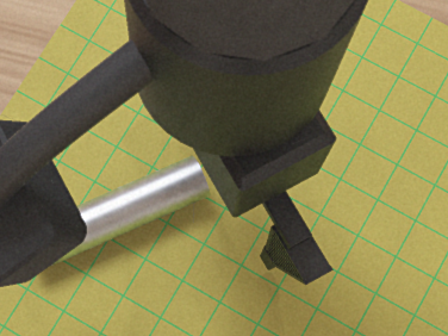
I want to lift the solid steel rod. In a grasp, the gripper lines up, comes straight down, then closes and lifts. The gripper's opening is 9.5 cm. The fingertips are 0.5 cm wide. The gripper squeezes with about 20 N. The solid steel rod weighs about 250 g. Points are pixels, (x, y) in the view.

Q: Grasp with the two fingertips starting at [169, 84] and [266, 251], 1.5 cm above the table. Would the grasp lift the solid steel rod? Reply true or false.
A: false
